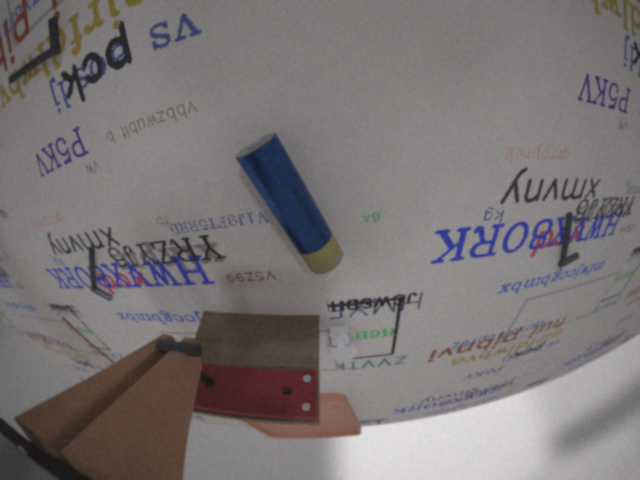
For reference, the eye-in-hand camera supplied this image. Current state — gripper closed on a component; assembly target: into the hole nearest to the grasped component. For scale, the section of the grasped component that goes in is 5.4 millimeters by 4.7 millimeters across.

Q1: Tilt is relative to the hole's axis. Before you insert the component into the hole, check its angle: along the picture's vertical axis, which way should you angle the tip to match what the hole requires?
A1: Down
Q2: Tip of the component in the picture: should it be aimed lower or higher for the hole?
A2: lower
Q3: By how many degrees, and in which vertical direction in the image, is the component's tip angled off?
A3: 7.5° up
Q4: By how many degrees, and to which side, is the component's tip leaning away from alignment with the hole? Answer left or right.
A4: 3.7 degrees, right
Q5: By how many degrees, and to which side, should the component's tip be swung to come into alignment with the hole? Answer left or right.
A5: 3.7 degrees, left
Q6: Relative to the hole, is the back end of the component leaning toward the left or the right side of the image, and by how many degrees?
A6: Toward the left side, 3.7 degrees
